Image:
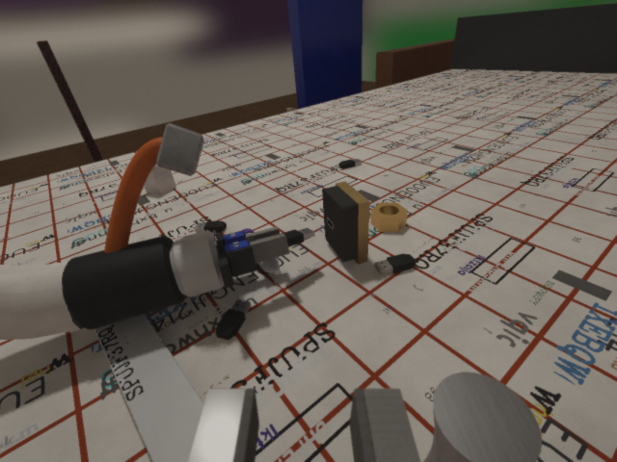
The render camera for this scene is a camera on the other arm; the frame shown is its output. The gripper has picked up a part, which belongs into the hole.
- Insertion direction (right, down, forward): [0.94, -0.26, 0.23]
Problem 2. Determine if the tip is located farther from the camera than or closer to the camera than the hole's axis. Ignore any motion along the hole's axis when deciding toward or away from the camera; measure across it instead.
Closer
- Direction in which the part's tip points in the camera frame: [0.83, -0.27, 0.48]
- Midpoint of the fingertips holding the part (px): (282, 239)
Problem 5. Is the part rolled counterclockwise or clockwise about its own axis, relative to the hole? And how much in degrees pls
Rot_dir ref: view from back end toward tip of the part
Hard to tell from this view: somewhere between 18 degrees clockwise and 16 degrees counterclockwise. A closer look or another angle would help.
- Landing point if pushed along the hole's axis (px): (334, 225)
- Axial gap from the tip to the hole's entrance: 21.7 mm
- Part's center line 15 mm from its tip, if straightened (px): (294, 236)
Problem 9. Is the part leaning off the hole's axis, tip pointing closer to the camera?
No
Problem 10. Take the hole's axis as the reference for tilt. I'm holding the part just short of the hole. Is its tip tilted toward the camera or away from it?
Away from the camera.
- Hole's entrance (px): (329, 223)
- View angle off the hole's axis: 72 degrees
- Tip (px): (311, 231)
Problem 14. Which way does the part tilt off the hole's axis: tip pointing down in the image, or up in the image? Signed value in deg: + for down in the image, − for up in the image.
-2
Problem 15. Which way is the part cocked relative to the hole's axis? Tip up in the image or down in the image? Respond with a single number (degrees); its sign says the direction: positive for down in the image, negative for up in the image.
-2
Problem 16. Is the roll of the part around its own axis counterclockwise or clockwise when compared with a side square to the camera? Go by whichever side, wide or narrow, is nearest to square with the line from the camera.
Clockwise
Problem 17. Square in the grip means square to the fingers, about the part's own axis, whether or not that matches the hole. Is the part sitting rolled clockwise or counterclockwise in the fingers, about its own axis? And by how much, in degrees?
Hard to tell from this view: probably between 28 degrees clockwise and 6 degrees counterclockwise. I'd look again from closer, or from another side.
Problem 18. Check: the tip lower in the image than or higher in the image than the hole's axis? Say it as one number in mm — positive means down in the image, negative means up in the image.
+3.0
